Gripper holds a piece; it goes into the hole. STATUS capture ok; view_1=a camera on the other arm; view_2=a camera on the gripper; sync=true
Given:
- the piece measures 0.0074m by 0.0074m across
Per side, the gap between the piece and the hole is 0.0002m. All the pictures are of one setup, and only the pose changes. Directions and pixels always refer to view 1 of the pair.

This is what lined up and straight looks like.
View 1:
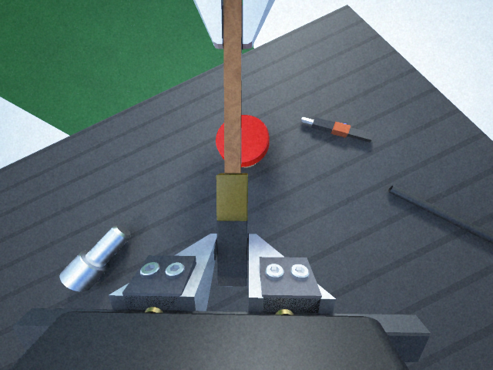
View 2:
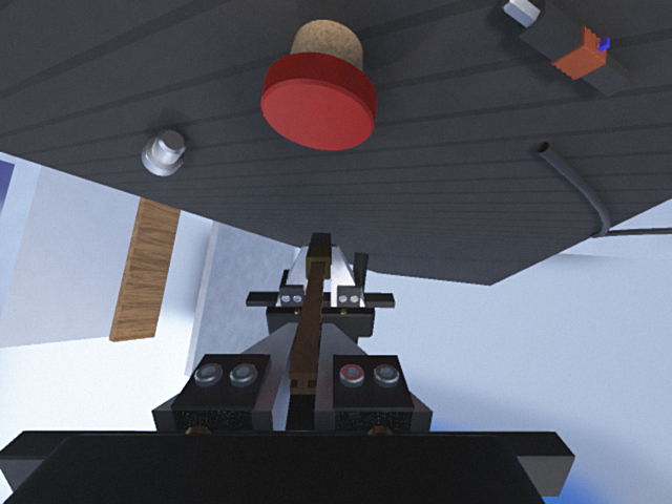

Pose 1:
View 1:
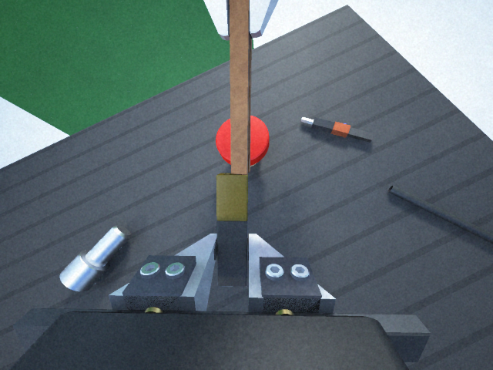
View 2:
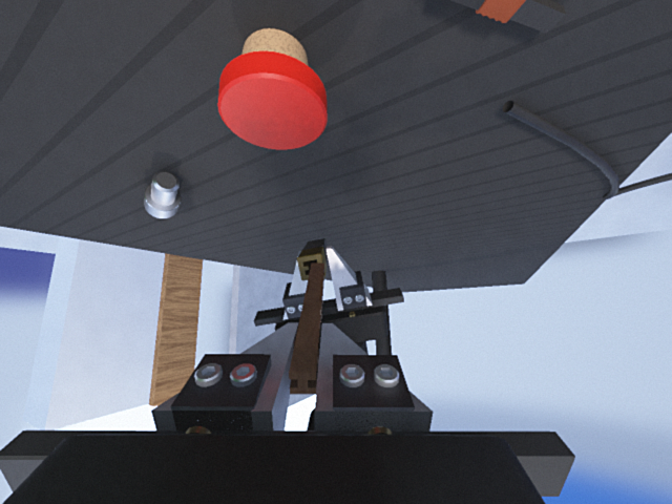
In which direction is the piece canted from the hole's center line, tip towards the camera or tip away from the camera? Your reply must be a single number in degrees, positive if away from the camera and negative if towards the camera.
7
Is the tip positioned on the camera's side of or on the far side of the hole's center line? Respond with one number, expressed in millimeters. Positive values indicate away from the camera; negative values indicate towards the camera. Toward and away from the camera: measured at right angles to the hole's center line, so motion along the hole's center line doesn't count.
-2
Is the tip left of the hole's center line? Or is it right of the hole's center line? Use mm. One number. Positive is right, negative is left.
4

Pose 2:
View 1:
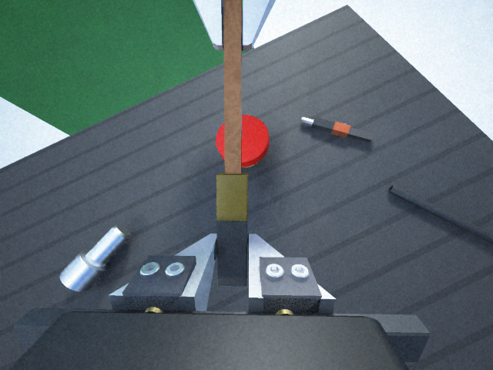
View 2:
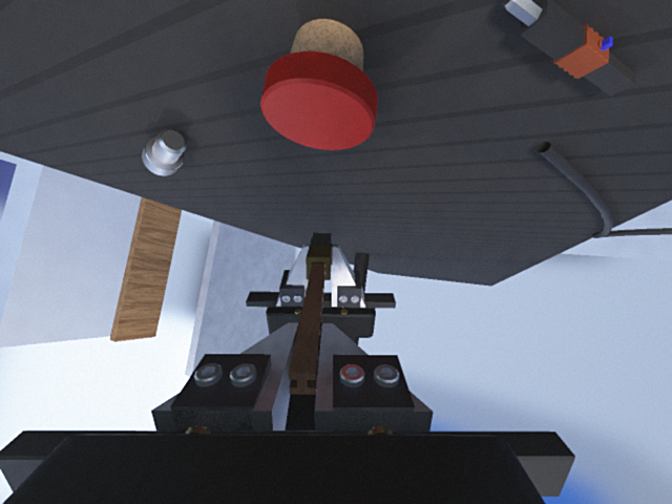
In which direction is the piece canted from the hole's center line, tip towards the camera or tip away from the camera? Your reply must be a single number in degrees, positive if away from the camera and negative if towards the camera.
0
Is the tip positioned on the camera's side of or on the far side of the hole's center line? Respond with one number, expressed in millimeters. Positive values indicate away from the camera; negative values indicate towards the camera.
0
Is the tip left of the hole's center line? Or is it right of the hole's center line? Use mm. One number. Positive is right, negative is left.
0

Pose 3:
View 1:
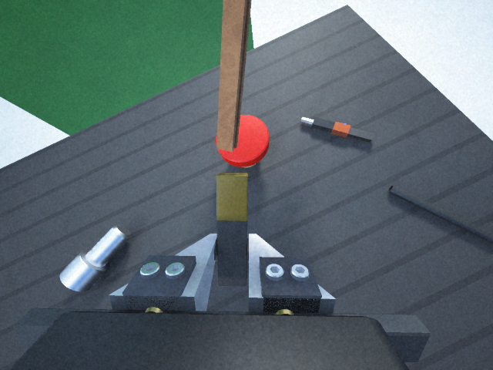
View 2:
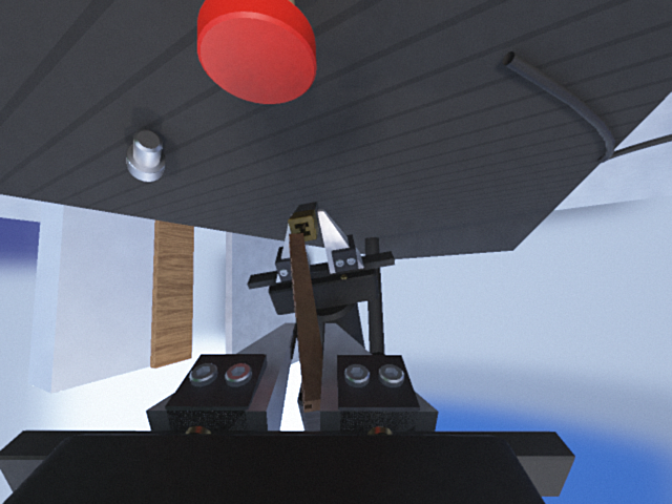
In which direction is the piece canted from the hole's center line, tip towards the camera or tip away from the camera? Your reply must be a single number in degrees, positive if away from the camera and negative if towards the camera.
22
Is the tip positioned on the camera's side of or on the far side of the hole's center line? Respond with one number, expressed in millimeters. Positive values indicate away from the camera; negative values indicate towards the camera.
-1
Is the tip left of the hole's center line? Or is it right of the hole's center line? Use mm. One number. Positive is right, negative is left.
-3
